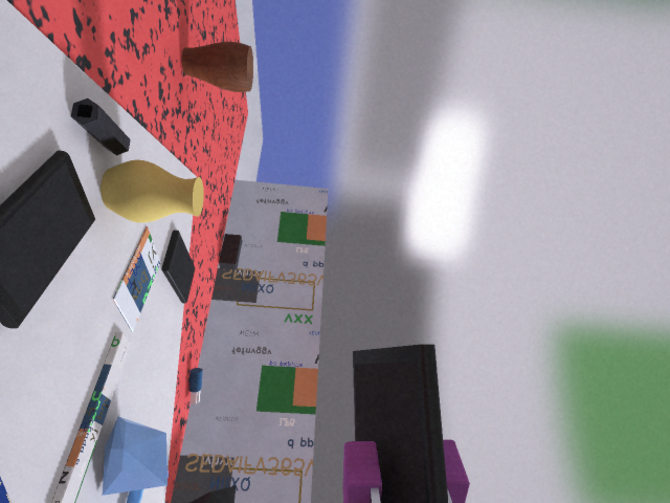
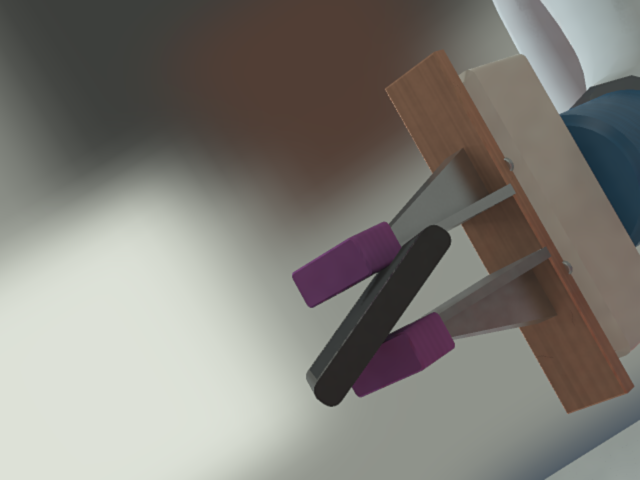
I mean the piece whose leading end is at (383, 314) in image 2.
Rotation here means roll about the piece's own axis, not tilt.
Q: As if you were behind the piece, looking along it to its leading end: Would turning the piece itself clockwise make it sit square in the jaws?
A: no

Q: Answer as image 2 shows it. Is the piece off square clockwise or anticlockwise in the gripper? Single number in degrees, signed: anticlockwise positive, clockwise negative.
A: +26
